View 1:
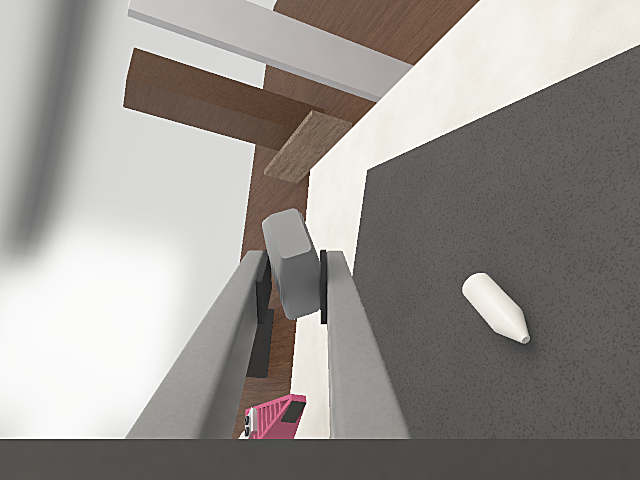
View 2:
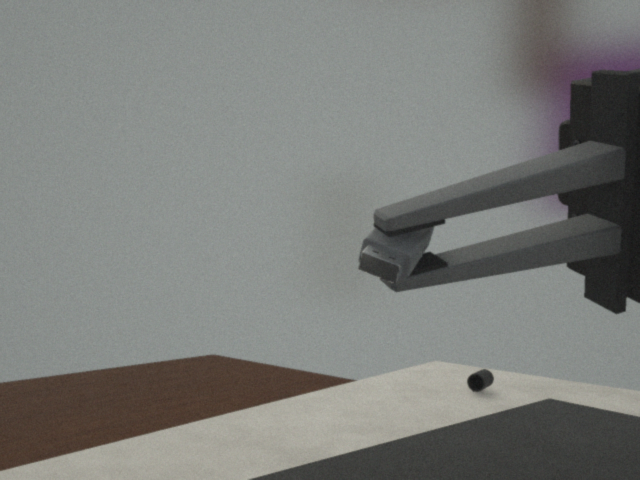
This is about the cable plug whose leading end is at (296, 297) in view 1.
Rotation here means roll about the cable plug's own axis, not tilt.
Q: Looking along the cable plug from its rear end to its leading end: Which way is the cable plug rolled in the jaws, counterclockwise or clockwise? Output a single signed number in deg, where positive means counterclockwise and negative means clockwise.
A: +19

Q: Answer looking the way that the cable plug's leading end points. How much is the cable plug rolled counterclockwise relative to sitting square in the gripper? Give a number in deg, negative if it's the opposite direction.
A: +19

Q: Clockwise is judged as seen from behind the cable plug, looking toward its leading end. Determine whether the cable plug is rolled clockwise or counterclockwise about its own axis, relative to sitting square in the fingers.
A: counterclockwise
